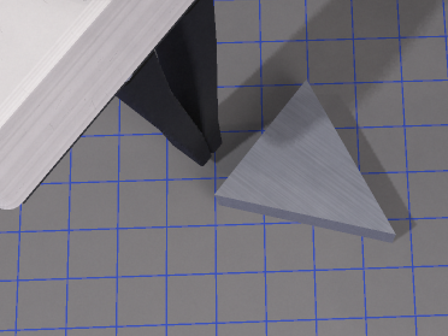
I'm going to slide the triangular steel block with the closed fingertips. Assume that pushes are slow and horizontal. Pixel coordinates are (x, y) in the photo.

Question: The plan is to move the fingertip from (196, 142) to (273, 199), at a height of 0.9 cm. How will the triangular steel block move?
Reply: It slides, and turns counterclockwise by about 25° (seen from above).

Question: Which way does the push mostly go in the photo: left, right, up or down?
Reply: right
